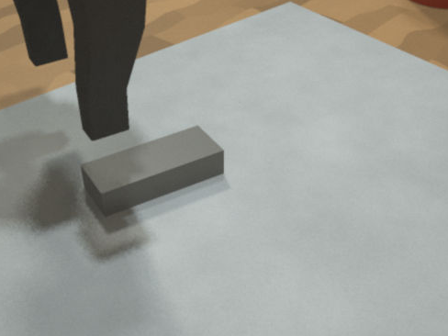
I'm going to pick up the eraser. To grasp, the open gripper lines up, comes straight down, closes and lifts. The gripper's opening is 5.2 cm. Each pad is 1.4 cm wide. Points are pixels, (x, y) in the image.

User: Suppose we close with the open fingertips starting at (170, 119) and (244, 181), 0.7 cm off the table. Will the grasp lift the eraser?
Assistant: Yes
